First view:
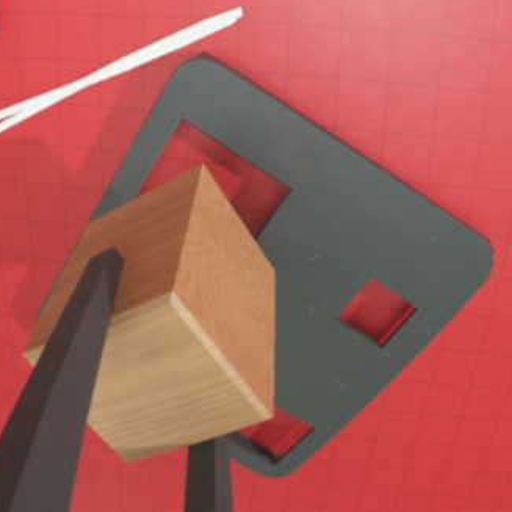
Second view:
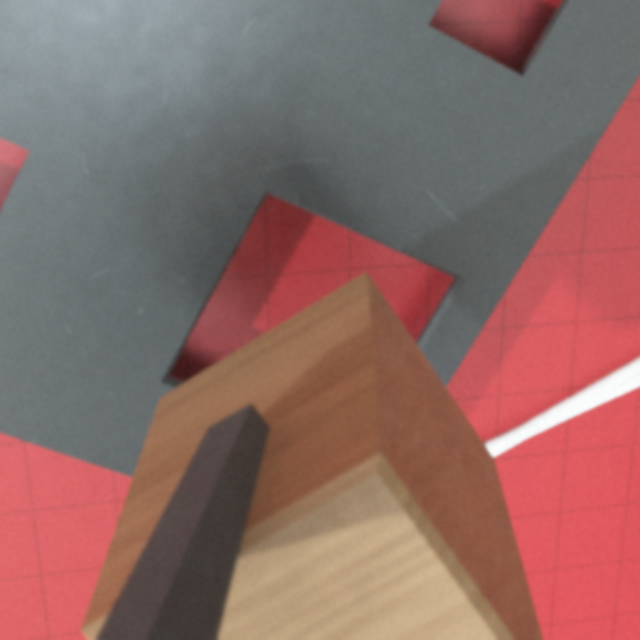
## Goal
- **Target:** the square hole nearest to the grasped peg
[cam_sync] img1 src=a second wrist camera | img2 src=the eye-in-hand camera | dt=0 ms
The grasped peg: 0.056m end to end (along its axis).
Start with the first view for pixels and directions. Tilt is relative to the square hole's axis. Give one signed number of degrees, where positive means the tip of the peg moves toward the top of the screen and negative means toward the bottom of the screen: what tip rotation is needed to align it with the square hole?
-6
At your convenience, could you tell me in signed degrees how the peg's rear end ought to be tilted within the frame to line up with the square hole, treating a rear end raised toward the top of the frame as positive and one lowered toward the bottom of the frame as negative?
+6°
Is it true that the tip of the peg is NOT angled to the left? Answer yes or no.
no
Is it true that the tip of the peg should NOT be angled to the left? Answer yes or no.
yes
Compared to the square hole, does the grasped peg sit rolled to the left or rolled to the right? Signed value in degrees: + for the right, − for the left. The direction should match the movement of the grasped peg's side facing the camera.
+29
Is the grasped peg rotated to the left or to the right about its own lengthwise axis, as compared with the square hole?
right
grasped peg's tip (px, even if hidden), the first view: (181, 245)
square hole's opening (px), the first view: (203, 203)
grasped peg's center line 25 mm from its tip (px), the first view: (168, 301)
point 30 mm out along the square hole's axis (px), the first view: (175, 245)
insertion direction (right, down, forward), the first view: [0.26, -0.26, 0.93]
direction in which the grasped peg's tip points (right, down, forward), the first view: [0.11, -0.36, 0.93]
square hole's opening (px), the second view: (314, 329)
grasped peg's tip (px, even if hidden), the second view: (330, 424)
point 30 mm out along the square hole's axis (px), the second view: (340, 421)
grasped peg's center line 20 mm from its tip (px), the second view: (329, 494)
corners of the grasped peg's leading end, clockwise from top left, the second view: (172, 396), (364, 278), (482, 452), (298, 560)
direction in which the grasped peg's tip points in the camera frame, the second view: [-0.05, -0.27, 0.96]
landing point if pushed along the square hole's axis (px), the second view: (305, 331)
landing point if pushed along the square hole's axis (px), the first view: (208, 203)
